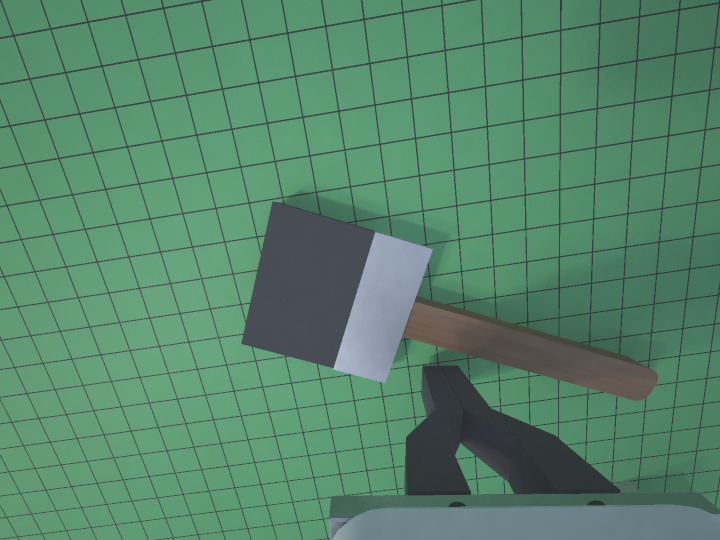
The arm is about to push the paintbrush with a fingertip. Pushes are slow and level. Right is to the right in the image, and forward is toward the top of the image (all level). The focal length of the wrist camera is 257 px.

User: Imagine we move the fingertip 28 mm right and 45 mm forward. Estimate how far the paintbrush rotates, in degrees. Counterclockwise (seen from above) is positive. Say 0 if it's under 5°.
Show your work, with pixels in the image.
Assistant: The push goes from (439, 380) to (503, 295).
In the image, it goes mostly up.
The center of mass is at (404, 314).
The push's line passes right of the center of mass.
Pushing up, right of the center of mass, turns it counterclockwise.
Answer: 25
